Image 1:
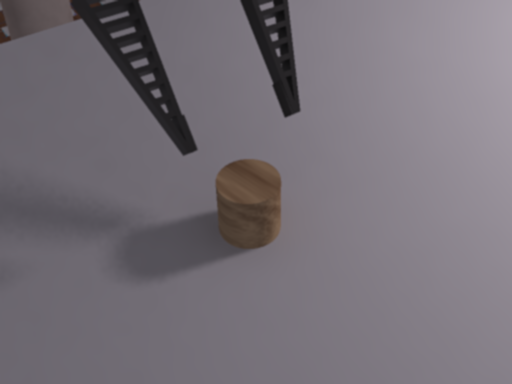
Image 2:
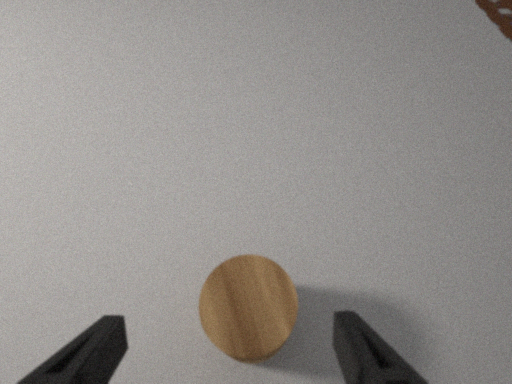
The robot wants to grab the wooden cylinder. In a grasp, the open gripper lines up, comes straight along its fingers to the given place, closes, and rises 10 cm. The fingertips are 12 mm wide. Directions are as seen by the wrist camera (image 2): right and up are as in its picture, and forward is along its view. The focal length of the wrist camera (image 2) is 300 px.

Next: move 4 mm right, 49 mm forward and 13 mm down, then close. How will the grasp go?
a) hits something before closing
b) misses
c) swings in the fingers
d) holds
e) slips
d

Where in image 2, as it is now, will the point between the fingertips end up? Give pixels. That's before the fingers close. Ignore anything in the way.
(247, 310)

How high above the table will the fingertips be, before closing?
19 mm
